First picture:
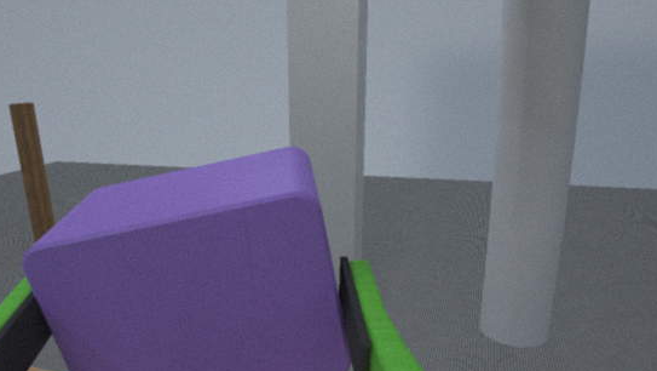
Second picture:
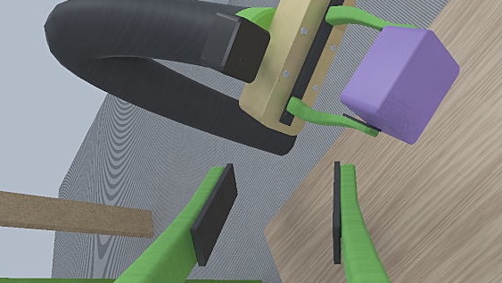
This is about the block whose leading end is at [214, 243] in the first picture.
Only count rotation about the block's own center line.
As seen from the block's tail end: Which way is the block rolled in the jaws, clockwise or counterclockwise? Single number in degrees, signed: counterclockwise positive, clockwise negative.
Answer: 11

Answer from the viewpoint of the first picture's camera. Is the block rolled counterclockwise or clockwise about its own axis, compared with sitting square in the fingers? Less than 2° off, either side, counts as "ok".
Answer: Counterclockwise

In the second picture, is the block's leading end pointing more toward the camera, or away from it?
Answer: Toward
